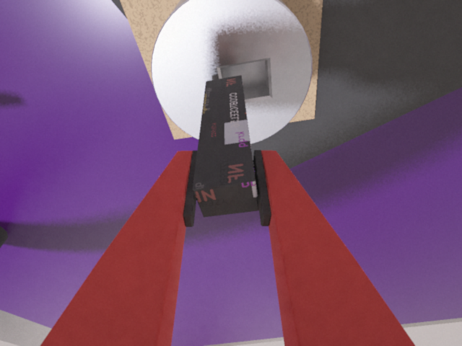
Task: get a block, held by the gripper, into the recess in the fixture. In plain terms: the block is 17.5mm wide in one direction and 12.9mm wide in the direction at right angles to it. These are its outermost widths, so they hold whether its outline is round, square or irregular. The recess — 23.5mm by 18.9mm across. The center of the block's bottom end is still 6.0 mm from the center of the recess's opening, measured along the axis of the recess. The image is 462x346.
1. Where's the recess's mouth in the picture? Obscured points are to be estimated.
(245,83)
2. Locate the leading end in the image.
(225,90)
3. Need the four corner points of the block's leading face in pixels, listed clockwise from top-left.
(205,80), (241,74), (244,99), (211,104)
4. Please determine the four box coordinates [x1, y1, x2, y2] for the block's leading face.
[205, 74, 244, 104]
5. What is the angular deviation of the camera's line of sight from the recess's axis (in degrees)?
24
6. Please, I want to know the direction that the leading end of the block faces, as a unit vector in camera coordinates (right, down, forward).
[-0.02, -0.69, 0.73]
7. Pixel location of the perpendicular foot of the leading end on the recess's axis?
(246,88)
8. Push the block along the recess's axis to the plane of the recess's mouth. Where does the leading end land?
(225,85)
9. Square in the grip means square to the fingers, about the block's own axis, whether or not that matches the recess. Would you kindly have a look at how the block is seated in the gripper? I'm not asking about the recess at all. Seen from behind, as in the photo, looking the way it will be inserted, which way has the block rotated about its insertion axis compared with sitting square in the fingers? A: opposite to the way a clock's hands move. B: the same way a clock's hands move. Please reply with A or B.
A
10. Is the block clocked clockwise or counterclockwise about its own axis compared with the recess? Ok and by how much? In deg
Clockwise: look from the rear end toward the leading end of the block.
0°
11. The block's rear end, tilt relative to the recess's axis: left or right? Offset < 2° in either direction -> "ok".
ok
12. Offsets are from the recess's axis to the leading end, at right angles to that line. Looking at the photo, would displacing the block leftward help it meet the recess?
No
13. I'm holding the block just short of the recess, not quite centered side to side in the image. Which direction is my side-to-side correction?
Rightward.
